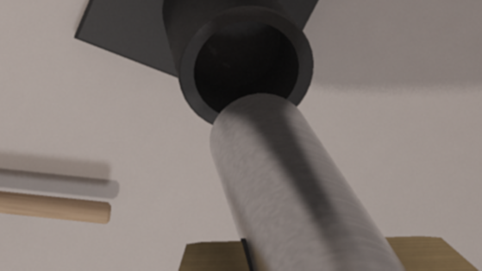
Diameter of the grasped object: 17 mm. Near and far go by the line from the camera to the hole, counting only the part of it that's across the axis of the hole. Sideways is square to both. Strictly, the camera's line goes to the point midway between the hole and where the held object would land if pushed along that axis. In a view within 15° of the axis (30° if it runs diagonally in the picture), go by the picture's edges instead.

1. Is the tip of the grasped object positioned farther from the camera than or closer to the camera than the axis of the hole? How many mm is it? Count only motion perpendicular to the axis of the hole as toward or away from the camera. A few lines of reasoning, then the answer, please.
Tip at [259, 140], hole at [246, 71]
Gap along the axis ≈ 11.8 mm
Pushed straight in, it lands at [246, 111]
Its miss has a component of 37.1 px farther from the camera
Scale that way ≈ 4.98 px/mm
Offset = 37.1 / 4.98 = 7.4 mm
=> 7.4 mm farther
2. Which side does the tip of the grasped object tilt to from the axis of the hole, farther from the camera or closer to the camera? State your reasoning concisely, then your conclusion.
If it were straight, the grasped object would be seen about 29° from end-on
It's seen about 27° from end-on
Its tail end leans 29 - 27 = 2° closer to the camera, so its tip points farther from the camera
=> Farther
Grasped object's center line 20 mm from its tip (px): [286, 197]
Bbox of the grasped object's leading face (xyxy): [209, 93, 308, 185]
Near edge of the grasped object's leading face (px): [239, 98]
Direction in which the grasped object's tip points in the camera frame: [0.01, -0.29, 0.96]
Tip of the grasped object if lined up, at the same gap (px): [258, 97]
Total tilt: 2°
